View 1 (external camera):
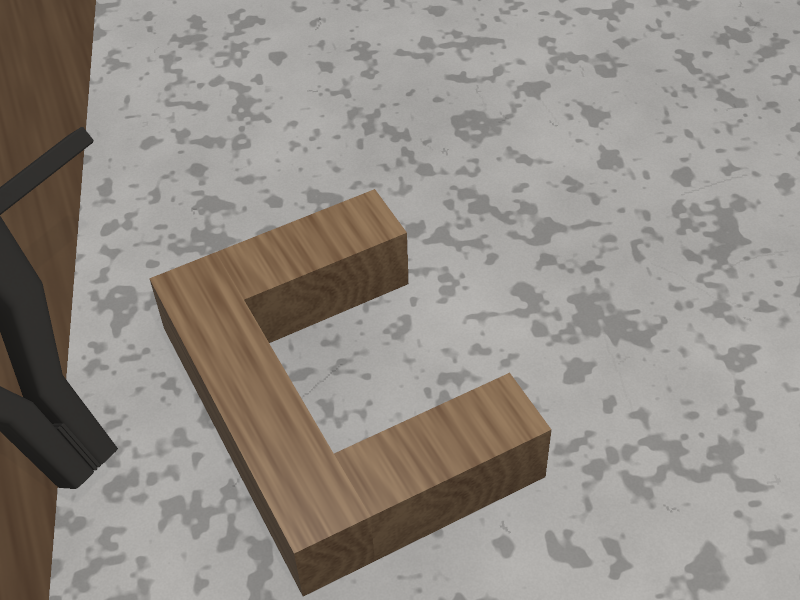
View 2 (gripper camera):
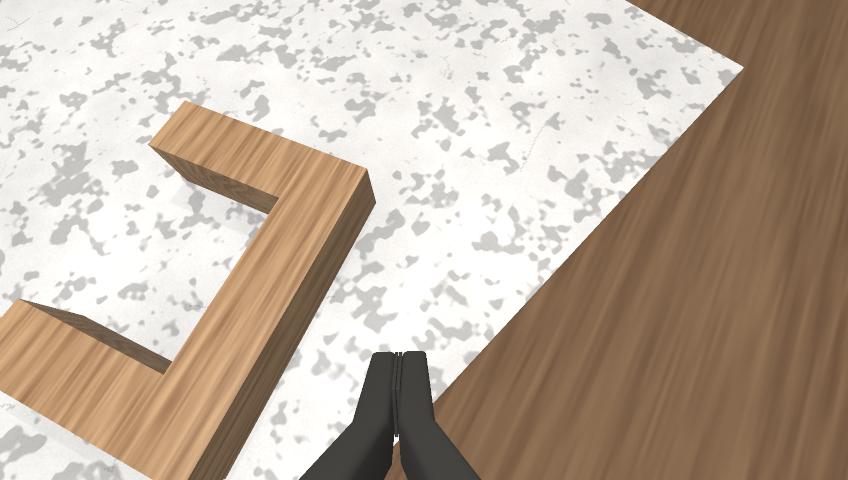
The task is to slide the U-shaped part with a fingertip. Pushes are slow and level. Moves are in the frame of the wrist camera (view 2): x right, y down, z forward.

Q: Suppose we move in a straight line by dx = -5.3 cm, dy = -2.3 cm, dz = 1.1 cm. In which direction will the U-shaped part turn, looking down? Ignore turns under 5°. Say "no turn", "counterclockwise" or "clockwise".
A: no turn

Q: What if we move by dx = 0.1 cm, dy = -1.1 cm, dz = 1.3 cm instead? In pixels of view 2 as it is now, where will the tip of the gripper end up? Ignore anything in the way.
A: [404, 331]
